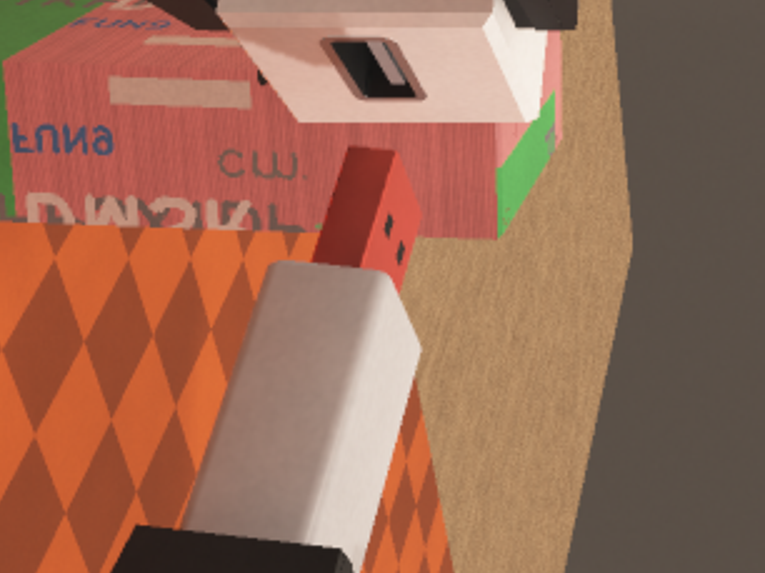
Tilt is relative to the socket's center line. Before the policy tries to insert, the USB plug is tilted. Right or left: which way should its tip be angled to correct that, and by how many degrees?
Left, 8 degrees

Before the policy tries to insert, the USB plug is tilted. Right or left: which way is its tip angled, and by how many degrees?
Right, 8 degrees

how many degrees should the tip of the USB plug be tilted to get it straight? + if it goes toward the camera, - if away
+6°

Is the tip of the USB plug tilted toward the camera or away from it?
away

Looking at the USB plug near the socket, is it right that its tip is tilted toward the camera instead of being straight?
No

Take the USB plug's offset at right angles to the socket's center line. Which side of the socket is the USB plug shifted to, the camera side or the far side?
The camera side, 0.9 mm.

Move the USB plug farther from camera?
Yes

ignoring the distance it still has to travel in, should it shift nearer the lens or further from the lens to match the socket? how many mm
further from the lens, 0.9 mm

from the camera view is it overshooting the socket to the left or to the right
to the right
